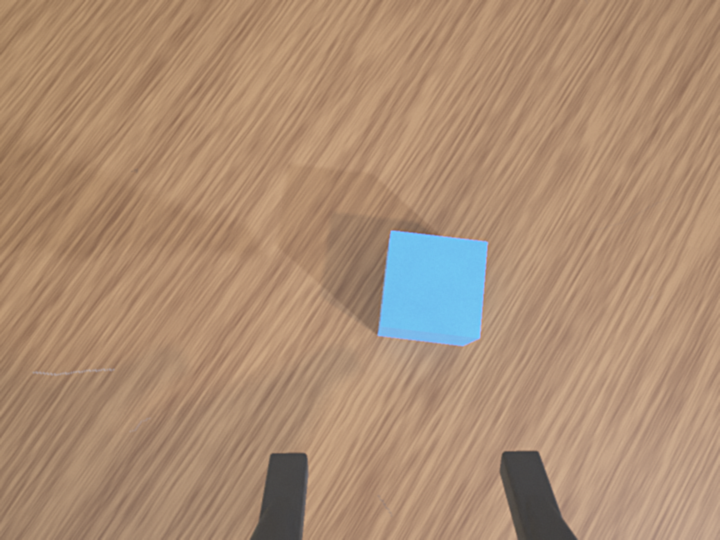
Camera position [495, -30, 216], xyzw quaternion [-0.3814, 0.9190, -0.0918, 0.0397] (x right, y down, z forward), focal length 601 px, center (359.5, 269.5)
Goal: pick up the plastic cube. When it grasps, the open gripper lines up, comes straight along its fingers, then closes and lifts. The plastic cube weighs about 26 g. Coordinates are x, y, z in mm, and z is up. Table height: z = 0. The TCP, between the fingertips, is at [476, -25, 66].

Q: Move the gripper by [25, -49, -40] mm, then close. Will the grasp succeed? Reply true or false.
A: true

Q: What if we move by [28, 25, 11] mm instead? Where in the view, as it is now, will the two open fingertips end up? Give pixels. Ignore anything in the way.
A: [135, 458] and [341, 456]

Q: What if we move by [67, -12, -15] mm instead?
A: [179, 252] and [341, 251]
